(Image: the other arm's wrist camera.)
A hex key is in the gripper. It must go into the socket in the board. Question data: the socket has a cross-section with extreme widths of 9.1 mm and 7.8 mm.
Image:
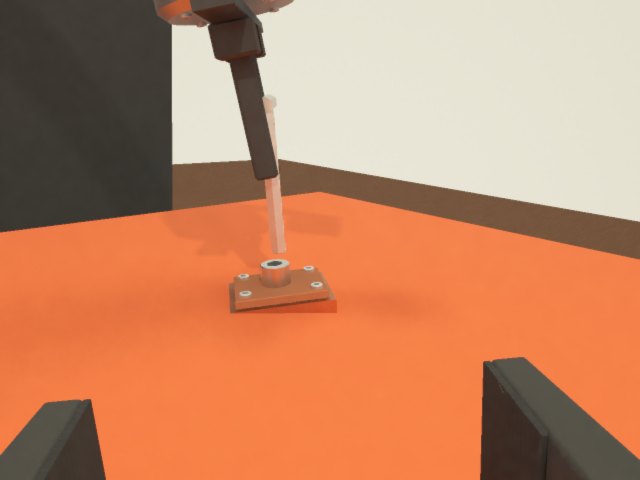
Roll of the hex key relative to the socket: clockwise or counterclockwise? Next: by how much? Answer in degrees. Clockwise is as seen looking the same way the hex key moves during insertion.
Can't tell exactly from this view: probably between 14° clockwise and 16° counterclockwise. A closer look or another angle would help.
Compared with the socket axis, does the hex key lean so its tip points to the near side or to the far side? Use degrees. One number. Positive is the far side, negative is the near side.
1
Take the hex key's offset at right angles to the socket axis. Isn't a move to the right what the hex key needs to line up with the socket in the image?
No
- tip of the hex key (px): (278, 252)
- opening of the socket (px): (274, 263)
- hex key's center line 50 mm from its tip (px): (270, 155)
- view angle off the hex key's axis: 72°
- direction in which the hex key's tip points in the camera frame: [0.06, 0.95, 0.29]
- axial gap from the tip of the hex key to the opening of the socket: 7 mm
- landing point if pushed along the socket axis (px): (279, 263)
